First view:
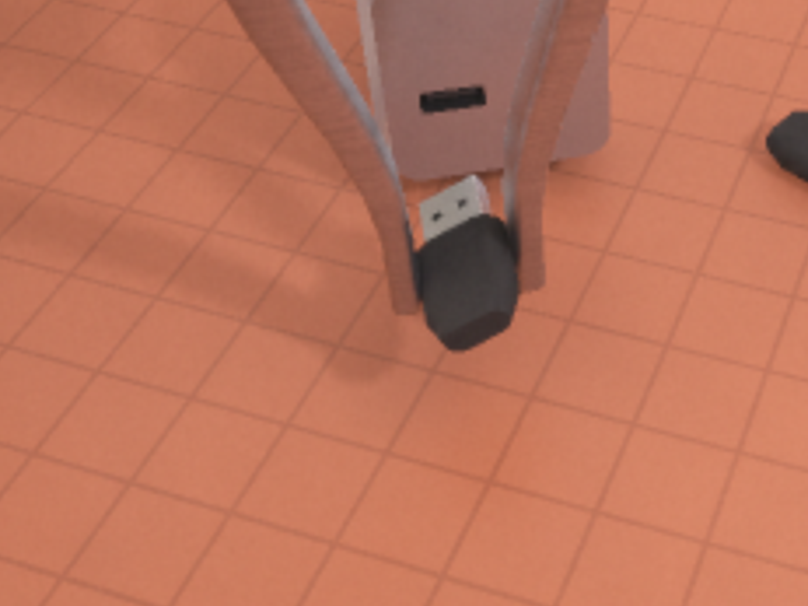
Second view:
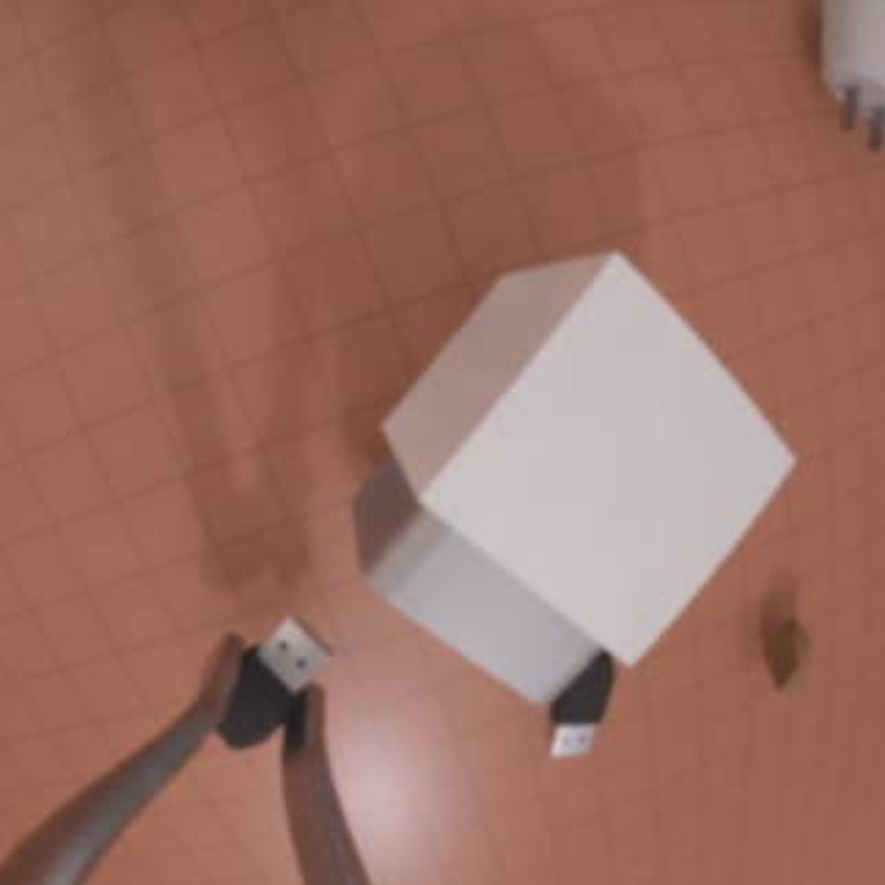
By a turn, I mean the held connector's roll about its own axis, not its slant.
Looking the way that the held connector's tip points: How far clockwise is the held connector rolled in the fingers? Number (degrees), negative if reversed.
-26
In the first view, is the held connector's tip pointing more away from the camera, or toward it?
away
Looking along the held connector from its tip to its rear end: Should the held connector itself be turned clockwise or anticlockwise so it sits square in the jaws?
anticlockwise
